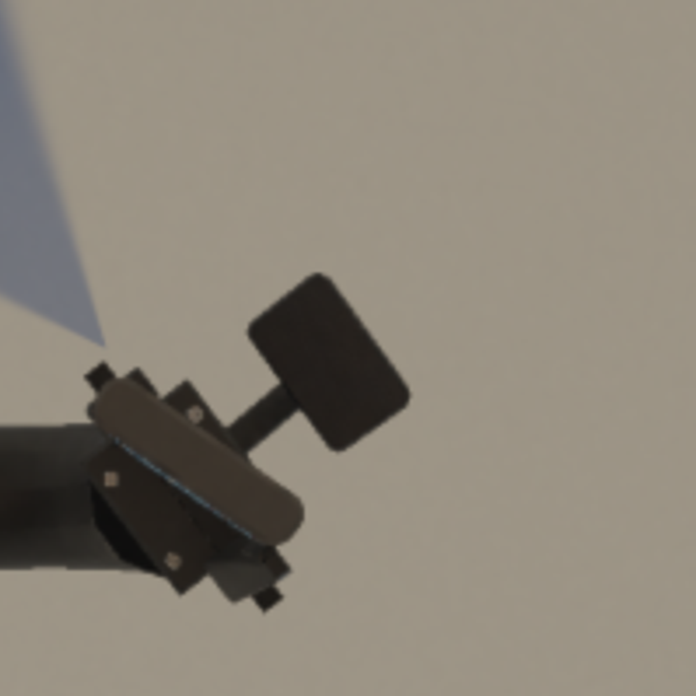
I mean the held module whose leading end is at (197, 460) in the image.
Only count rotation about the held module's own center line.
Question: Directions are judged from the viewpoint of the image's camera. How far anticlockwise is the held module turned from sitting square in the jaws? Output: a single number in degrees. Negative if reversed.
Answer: 17
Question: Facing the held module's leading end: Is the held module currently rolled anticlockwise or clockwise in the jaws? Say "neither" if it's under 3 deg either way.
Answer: Anticlockwise
